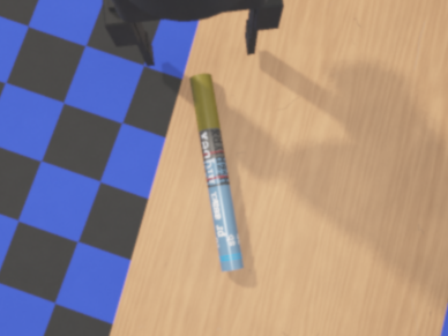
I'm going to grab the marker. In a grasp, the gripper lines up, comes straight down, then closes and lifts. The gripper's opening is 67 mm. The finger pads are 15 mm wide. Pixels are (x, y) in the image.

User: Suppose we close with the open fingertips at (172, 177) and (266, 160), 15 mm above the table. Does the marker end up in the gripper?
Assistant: No.
